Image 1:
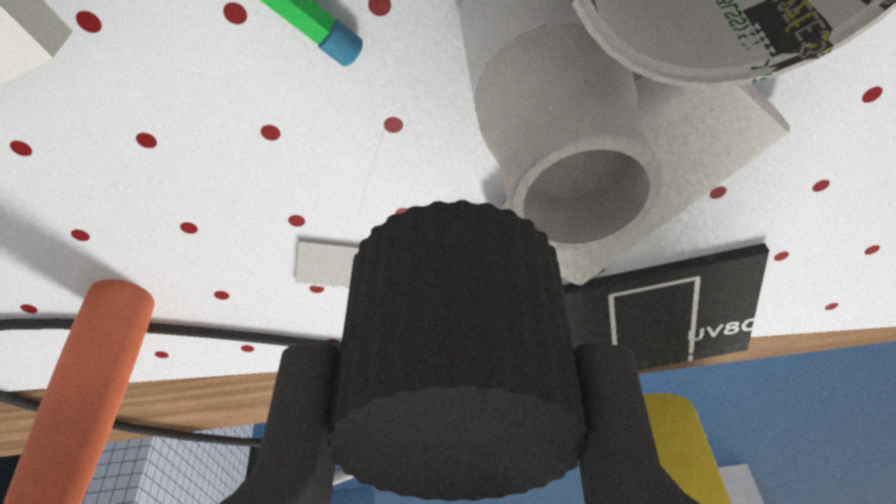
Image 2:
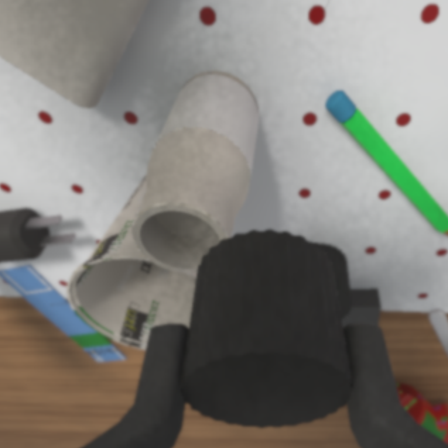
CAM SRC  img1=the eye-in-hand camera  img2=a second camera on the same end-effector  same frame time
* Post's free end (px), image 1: [586, 200]
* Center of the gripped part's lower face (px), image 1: [455, 275]
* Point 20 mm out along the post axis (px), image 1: [614, 285]
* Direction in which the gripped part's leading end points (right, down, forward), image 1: [0.00, -0.73, 0.68]
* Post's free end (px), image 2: [180, 242]
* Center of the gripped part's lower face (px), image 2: [265, 279]
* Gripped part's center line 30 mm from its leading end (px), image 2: [266, 393]
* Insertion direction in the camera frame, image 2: [0.07, -0.73, 0.68]
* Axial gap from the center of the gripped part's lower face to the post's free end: 14.3 mm
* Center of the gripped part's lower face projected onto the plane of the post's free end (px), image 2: [268, 240]
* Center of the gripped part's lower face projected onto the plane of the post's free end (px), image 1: [449, 216]
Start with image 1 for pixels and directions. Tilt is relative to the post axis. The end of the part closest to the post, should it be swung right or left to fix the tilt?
It should be swung left.
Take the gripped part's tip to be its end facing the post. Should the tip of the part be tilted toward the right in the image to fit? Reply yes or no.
no
